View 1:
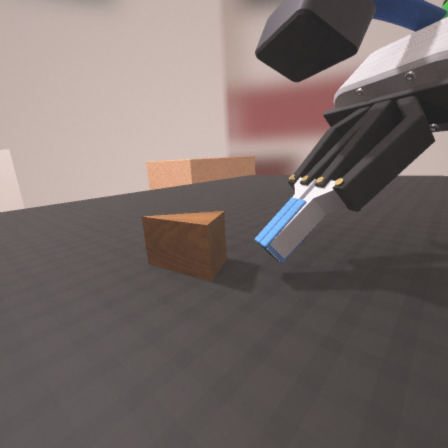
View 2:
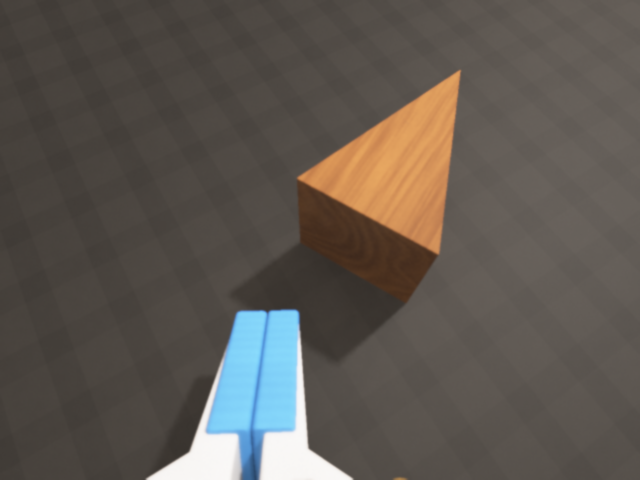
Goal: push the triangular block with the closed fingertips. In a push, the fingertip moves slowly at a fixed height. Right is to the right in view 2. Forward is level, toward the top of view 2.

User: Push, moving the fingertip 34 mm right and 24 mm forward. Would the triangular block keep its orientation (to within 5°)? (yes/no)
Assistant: no
